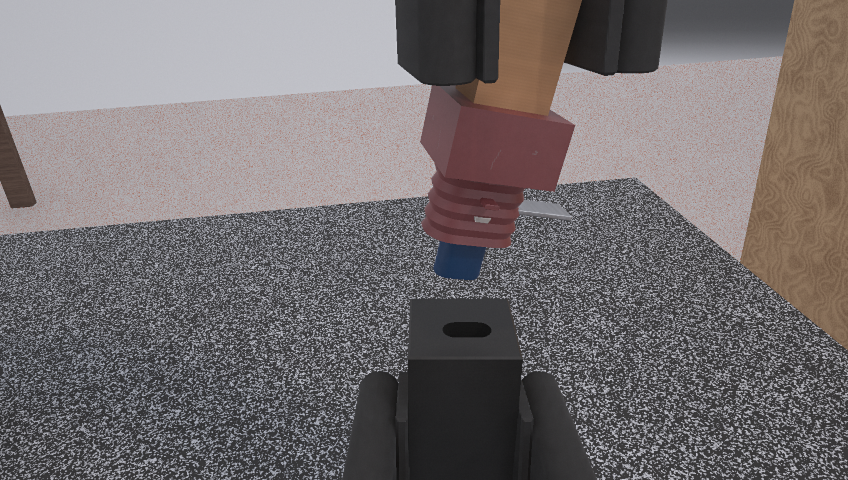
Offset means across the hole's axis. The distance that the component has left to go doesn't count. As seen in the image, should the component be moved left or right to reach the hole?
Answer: Right

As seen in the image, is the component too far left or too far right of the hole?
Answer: Too far left

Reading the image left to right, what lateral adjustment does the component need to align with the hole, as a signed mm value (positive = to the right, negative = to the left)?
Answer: +2.2 mm

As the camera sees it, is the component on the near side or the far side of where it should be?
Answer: the far side

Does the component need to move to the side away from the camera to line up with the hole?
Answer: No

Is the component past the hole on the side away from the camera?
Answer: Yes

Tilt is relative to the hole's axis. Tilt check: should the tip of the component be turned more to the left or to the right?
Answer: right

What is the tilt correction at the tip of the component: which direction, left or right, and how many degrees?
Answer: Right, 11.6°

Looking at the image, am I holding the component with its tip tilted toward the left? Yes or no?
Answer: Yes

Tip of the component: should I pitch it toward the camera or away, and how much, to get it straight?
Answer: Away, 2.8°

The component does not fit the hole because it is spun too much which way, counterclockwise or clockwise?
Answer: counterclockwise

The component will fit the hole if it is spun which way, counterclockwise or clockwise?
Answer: clockwise
